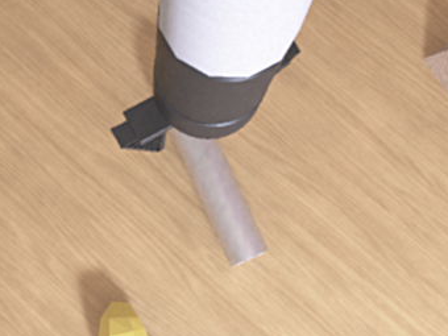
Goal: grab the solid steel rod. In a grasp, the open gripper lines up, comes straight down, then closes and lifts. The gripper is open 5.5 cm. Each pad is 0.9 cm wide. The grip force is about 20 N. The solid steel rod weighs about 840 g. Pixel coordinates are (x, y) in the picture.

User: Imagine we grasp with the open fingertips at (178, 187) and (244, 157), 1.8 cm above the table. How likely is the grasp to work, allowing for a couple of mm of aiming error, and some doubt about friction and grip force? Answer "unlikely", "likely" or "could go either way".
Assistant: could go either way
